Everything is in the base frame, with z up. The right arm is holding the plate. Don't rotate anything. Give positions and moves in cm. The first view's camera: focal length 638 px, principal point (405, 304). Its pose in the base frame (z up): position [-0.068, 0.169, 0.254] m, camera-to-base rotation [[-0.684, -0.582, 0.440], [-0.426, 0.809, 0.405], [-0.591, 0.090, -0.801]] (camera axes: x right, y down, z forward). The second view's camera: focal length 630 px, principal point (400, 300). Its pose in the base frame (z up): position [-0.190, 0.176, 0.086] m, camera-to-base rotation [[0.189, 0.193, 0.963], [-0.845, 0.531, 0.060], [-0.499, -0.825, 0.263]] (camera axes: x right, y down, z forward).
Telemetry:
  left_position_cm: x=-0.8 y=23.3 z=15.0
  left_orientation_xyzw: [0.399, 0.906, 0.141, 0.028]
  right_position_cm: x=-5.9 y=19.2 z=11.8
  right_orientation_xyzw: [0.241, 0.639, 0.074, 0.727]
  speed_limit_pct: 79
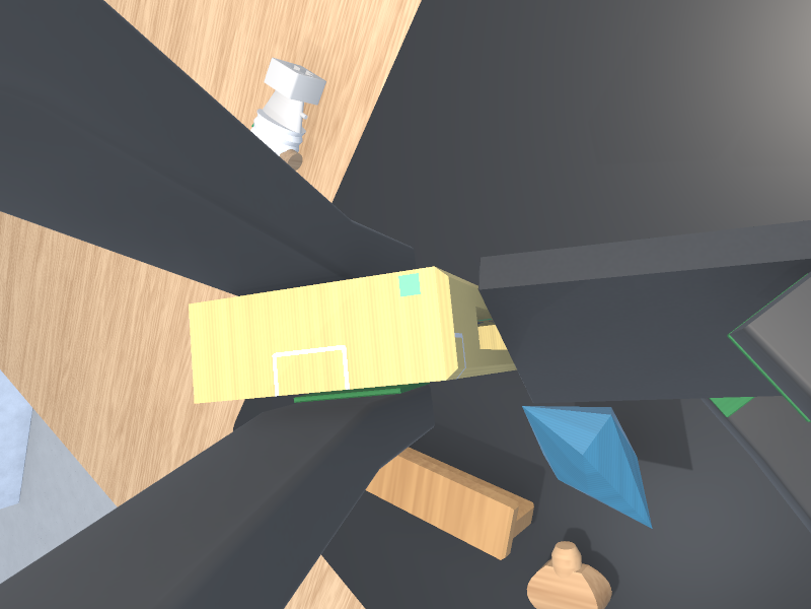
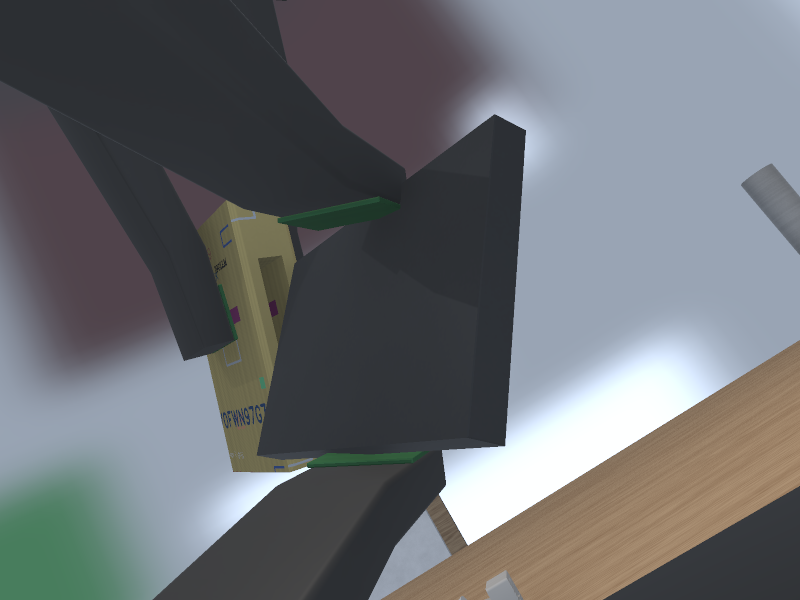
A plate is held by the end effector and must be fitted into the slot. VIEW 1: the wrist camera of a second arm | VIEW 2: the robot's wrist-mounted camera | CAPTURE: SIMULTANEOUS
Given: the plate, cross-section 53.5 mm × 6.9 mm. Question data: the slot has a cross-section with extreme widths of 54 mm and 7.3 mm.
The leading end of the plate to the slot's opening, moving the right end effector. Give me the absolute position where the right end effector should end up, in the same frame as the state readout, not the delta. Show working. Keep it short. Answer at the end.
Now at x=-5.9 y=19.2 z=11.8
Move by x=0.1 y=-0.2 z=0.1
x: -5.9 + 0.1 = -5.8
y: 19.2 - 0.2 = 19.0
z: 11.8 + 0.1 = 11.9
Answer: x=-5.8 y=19.0 z=11.9
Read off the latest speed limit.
79%
